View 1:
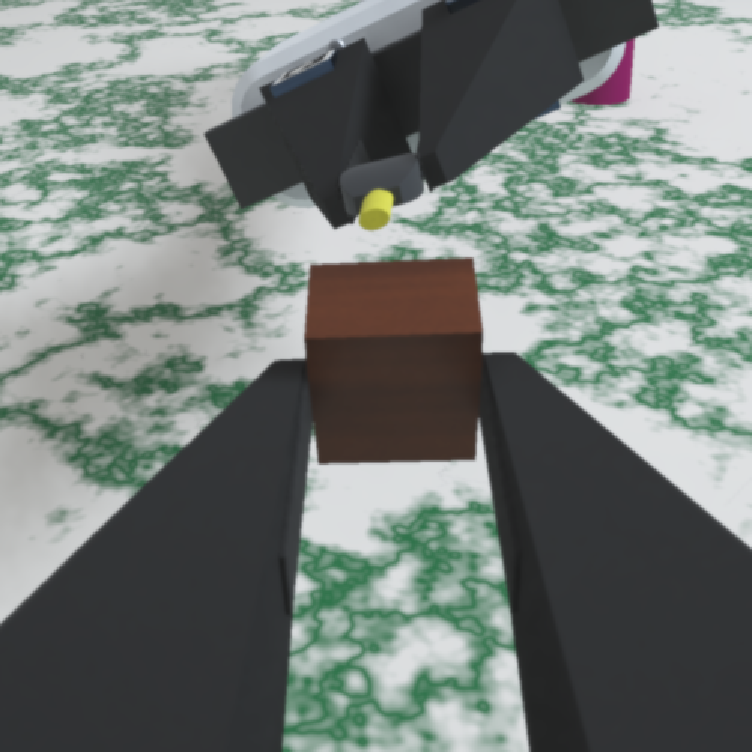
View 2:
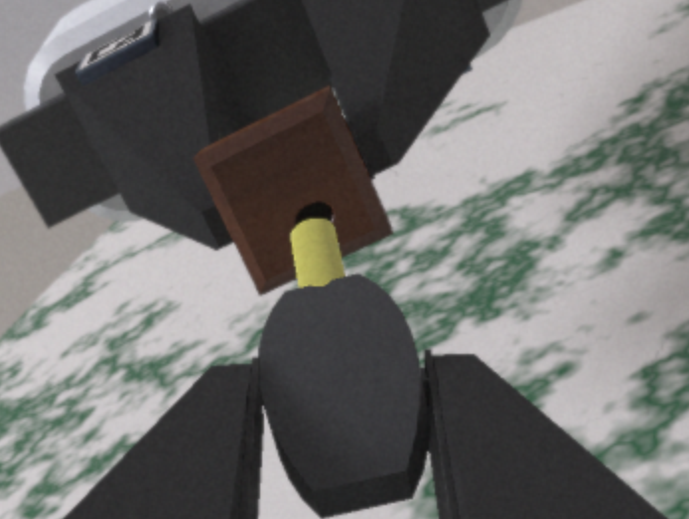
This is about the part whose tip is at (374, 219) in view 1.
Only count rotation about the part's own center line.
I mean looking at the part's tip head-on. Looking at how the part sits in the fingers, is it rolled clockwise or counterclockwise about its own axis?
clockwise
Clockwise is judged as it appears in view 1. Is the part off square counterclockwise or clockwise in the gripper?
clockwise
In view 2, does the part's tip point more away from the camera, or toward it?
away
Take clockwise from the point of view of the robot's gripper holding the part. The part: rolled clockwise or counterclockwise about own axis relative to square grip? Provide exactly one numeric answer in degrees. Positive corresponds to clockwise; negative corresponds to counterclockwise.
-10
